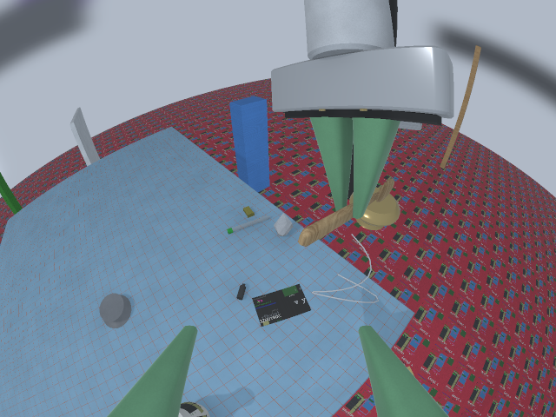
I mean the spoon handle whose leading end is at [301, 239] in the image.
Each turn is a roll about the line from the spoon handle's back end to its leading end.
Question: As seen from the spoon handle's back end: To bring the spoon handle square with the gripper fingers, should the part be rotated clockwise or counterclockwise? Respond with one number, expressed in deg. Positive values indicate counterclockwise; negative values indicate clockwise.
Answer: -17.6
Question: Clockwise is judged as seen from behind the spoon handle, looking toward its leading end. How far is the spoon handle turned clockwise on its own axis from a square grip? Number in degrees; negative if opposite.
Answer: -17.6
